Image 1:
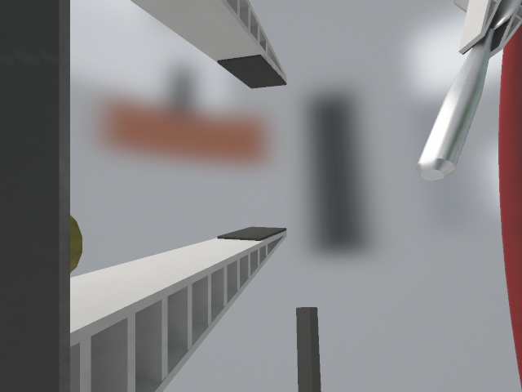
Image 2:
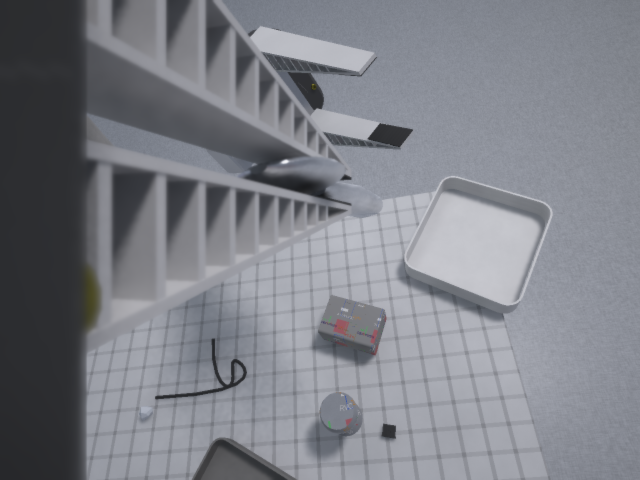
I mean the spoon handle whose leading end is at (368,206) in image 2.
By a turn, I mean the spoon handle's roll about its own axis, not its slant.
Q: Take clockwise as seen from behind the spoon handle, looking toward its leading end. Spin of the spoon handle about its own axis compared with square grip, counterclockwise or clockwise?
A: Counterclockwise
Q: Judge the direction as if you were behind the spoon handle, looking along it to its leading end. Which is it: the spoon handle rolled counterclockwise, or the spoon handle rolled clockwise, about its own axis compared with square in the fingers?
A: Counterclockwise
